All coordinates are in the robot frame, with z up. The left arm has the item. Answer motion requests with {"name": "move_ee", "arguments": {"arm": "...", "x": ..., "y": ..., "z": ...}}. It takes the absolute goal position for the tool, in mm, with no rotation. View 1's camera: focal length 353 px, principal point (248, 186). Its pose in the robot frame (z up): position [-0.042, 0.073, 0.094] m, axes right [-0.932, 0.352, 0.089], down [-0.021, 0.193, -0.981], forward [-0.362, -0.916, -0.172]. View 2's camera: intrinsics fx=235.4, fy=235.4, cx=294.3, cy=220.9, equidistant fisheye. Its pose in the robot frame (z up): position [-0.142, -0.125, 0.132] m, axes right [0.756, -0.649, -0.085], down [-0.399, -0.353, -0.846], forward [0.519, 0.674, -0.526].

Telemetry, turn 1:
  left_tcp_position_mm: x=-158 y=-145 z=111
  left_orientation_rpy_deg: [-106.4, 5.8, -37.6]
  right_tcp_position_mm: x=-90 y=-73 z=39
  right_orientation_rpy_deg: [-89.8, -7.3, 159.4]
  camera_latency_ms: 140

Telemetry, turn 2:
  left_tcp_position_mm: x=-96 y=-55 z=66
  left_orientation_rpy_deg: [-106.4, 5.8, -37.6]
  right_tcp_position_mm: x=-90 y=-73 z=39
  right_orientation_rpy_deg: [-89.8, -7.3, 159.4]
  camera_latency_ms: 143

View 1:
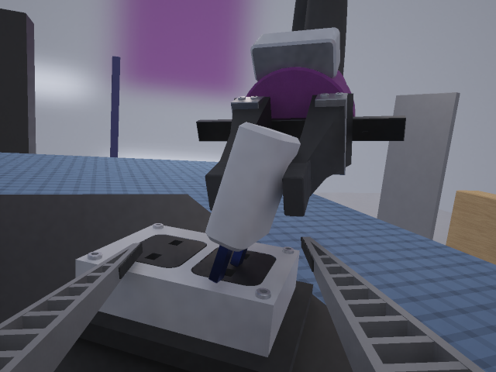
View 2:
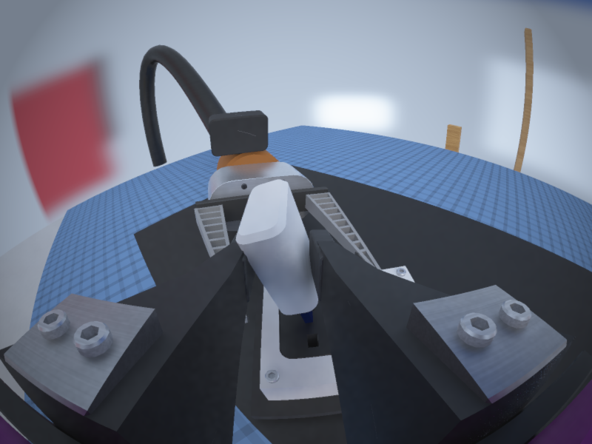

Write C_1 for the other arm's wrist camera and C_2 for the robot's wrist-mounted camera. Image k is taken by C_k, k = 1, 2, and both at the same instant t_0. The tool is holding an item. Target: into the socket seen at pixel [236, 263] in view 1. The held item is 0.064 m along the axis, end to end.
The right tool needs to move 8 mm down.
{"name": "move_ee", "arguments": {"arm": "right", "x": -90, "y": -73, "z": 31}}
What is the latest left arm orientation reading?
[-106.4, 5.8, -37.6]
